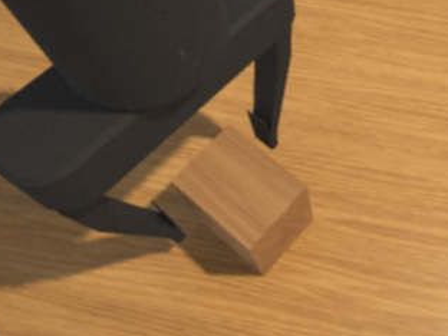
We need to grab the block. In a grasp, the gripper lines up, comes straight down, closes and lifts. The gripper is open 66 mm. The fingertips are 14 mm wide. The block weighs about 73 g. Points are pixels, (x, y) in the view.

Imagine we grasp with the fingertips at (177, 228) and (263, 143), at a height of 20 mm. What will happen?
It's held firmly, and lifts cleanly.
